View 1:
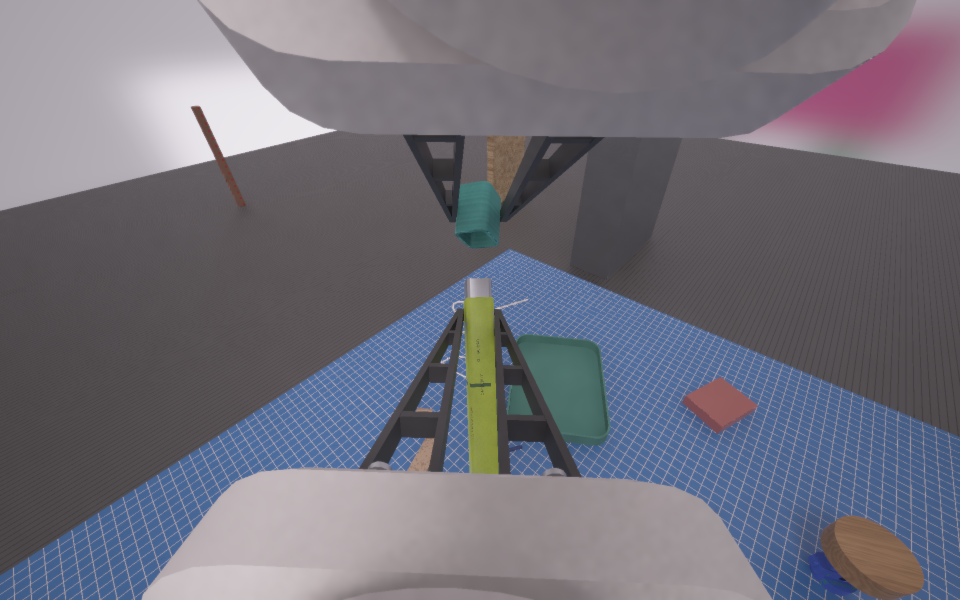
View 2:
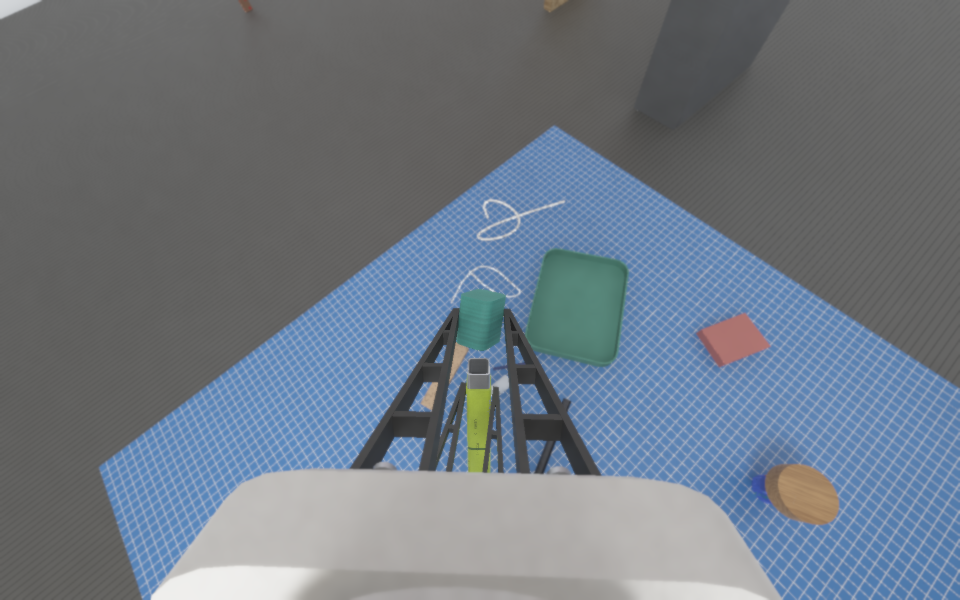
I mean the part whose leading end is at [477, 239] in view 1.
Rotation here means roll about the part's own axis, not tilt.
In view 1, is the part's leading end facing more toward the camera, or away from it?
Toward
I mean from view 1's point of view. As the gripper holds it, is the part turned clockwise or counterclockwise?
Counterclockwise
